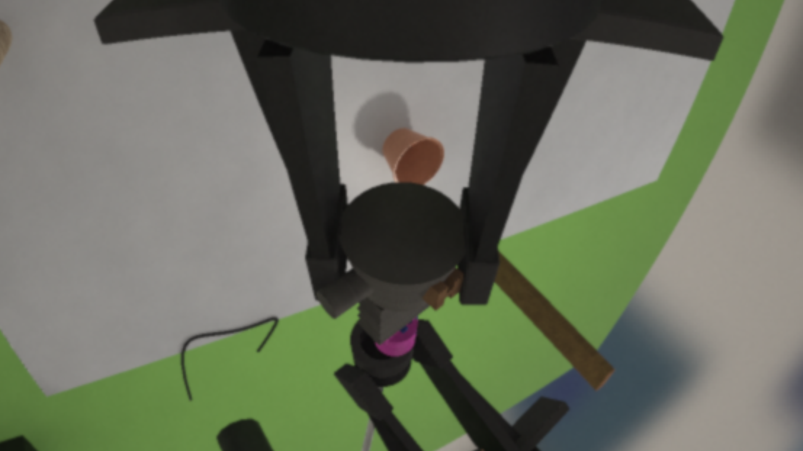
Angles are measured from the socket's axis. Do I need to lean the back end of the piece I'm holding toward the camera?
Yes.

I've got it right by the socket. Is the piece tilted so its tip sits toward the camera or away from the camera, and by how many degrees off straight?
Tip toward the camera, 3°

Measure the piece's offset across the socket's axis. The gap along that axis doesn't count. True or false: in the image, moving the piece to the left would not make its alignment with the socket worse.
True

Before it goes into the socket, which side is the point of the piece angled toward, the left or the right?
It's angled toward the left.

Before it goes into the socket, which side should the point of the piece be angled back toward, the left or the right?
It should be angled back toward the right.

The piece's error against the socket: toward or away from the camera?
Toward

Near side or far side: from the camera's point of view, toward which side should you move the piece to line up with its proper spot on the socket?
Far side
